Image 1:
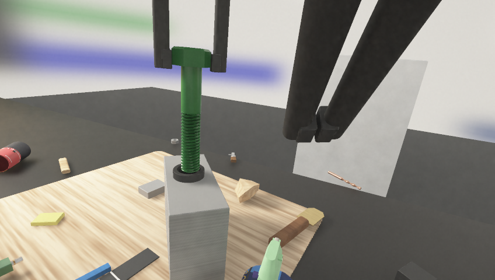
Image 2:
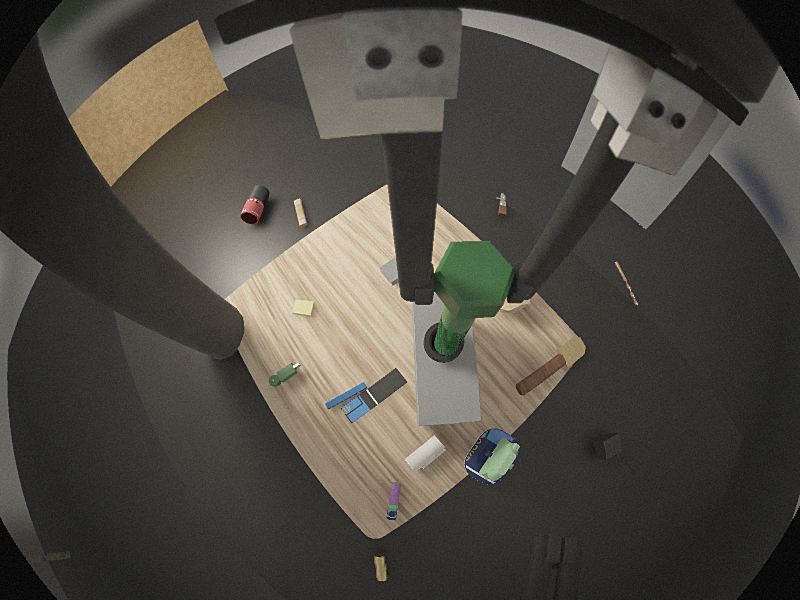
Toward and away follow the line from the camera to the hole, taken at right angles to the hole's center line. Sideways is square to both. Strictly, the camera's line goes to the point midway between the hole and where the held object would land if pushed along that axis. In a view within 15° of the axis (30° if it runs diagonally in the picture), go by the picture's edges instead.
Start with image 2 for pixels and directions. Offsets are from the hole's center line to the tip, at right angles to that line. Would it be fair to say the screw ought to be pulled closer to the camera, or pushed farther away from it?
pushed
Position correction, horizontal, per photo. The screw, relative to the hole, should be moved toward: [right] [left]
Left
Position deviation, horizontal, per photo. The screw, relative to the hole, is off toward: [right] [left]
Right
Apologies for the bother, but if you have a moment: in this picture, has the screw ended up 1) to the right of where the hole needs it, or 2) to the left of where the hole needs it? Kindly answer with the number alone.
1
